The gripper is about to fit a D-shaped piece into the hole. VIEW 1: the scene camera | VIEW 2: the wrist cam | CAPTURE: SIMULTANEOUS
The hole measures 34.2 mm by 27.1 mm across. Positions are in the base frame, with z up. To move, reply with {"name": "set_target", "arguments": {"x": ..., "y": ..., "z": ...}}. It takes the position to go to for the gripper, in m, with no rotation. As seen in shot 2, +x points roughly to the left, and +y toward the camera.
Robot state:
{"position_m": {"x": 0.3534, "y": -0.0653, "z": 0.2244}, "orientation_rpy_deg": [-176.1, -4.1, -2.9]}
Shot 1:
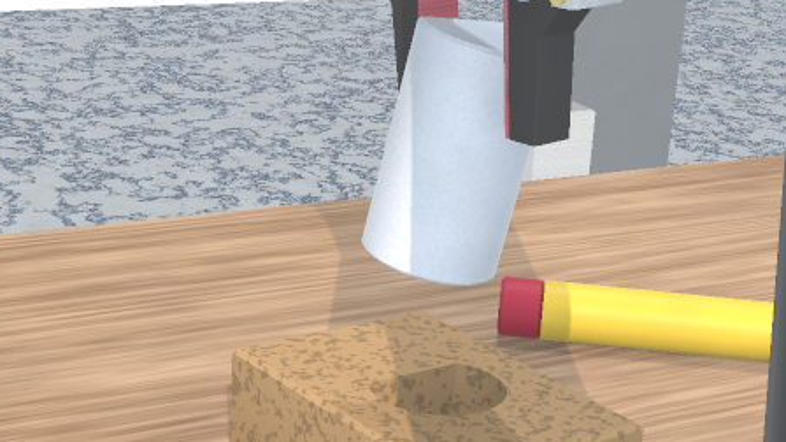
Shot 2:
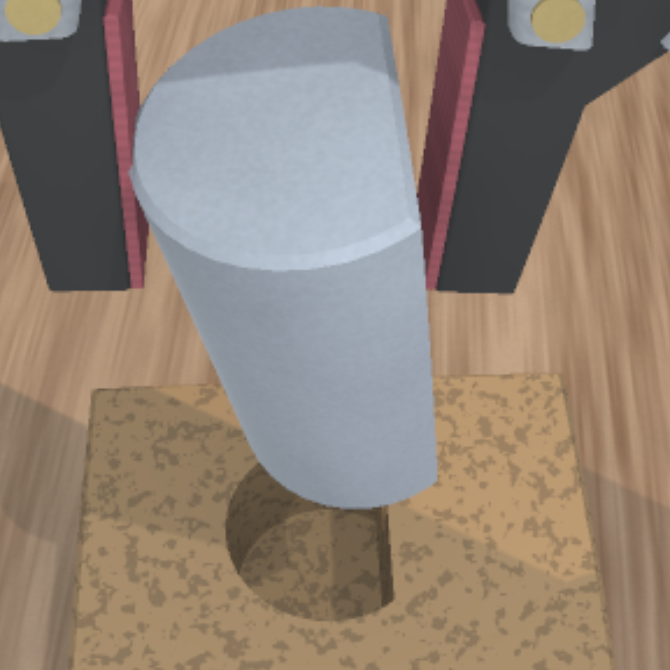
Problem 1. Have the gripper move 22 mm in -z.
{"name": "set_target", "arguments": {"x": 0.3534, "y": -0.0653, "z": 0.2024}}
